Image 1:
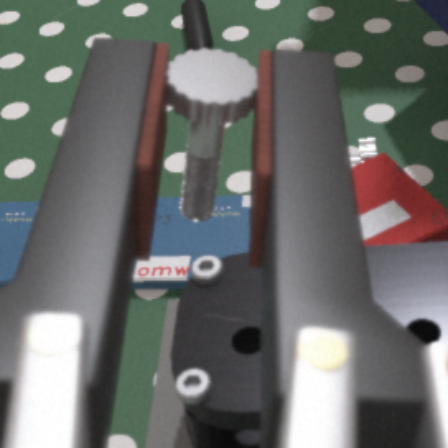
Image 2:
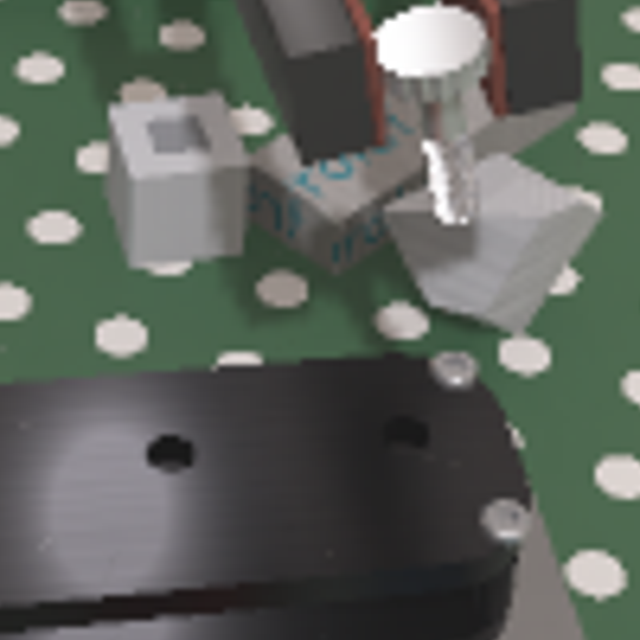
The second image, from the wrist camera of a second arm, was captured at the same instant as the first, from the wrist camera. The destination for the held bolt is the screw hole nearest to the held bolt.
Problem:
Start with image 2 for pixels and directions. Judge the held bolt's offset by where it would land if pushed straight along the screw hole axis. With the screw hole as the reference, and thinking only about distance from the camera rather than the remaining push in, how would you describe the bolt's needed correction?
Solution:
Closer to the camera

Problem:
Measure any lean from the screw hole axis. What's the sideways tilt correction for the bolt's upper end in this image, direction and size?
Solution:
Right, 13°

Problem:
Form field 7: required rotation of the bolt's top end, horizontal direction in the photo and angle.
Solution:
Right, 13°

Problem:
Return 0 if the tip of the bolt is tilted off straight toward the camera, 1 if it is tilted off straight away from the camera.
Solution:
1

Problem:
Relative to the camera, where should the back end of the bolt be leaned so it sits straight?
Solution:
Away from the camera
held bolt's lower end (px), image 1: [197, 210]
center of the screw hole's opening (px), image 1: [249, 340]
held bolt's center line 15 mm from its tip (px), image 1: [204, 143]
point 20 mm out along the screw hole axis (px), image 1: [235, 268]
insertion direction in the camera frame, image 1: [0.11, 0.80, 0.59]
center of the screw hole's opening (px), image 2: [405, 433]
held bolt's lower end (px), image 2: [457, 211]
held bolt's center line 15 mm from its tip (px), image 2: [443, 125]
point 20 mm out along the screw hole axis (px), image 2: [419, 330]
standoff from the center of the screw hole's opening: 38.1 mm
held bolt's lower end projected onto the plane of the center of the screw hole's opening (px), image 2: [428, 414]
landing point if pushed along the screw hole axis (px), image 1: [227, 355]

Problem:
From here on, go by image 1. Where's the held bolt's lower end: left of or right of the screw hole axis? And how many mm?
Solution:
4.7 mm left

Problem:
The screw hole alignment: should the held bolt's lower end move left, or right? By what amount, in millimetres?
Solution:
4.7 mm right
